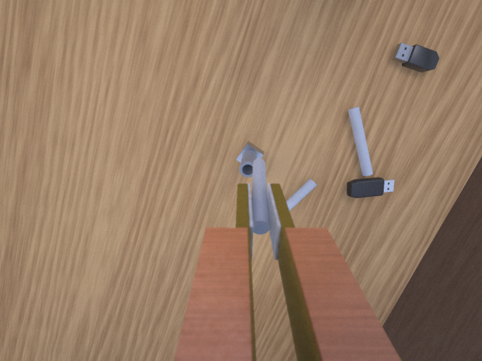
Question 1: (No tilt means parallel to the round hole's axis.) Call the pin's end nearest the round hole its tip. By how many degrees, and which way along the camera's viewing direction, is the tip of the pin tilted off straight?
5.9° toward the camera
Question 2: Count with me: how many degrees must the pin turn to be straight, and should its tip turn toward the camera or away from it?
5.9 degrees, away from the camera.
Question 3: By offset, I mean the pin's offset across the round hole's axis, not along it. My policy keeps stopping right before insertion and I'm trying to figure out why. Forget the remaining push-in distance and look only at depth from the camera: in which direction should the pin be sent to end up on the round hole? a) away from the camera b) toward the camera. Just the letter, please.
a
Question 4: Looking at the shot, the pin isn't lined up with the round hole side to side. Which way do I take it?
Left
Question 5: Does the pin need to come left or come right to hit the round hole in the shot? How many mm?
Left, 8 mm
